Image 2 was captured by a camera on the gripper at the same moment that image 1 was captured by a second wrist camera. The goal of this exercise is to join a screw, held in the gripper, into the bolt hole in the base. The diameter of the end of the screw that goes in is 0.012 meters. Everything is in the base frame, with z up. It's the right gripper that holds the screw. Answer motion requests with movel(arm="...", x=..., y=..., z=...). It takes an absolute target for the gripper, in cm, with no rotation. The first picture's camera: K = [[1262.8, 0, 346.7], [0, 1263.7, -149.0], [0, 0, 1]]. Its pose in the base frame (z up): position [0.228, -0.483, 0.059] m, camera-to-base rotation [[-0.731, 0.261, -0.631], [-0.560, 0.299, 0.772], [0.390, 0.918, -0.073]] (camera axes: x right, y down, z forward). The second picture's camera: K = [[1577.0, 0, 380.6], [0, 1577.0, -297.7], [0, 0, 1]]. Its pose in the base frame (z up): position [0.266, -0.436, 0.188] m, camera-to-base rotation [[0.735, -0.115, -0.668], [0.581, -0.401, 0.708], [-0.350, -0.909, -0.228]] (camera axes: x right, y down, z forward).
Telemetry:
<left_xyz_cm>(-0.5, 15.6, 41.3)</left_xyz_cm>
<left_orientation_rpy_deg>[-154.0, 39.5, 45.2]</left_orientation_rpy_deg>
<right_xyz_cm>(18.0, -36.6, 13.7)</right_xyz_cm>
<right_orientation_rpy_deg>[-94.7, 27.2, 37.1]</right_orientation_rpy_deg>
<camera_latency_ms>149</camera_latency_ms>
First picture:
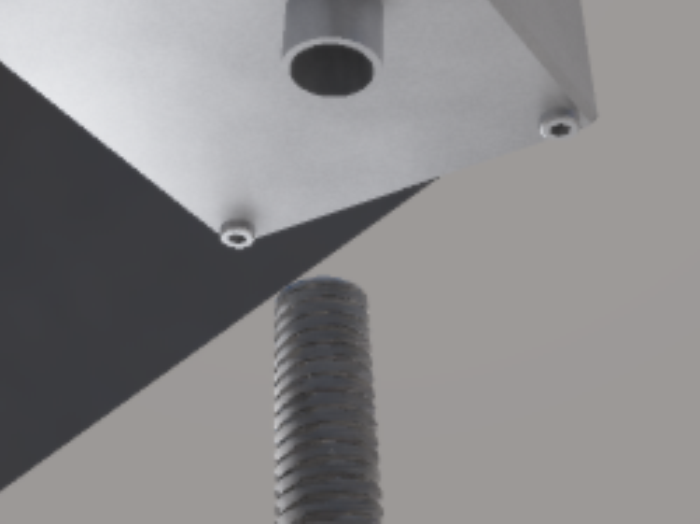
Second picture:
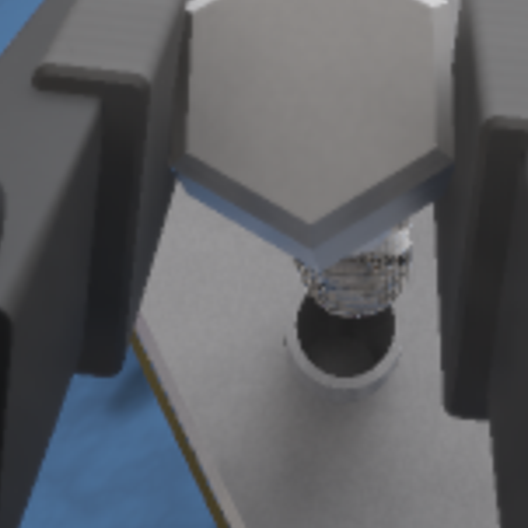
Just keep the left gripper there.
movel(arm="left", x=-0.5, y=15.6, z=41.3)

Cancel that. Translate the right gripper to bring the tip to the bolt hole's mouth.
movel(arm="right", x=15.6, y=-35.3, z=11.3)

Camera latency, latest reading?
149 ms
